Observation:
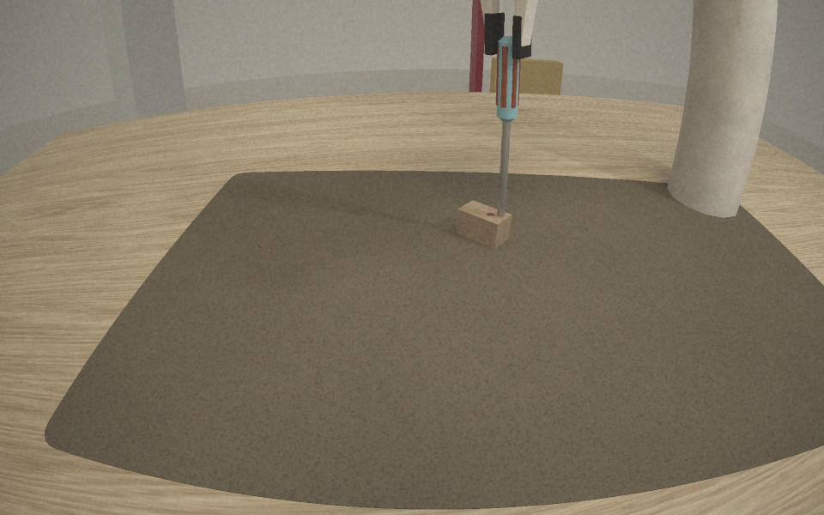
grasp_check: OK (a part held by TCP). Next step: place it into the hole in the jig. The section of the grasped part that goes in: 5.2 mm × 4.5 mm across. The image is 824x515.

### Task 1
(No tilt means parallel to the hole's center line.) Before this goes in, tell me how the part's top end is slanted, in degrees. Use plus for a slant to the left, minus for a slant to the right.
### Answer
+2°

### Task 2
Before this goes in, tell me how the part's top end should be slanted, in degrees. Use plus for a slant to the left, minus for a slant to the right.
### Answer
-2°

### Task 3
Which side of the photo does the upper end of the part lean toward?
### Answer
The left.

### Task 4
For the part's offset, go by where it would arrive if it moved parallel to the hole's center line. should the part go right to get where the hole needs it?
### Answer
no

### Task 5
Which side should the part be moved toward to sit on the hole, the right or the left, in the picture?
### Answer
left

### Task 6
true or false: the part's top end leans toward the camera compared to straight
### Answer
true

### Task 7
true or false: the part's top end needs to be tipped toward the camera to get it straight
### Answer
false

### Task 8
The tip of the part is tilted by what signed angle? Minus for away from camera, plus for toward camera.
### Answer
-3°
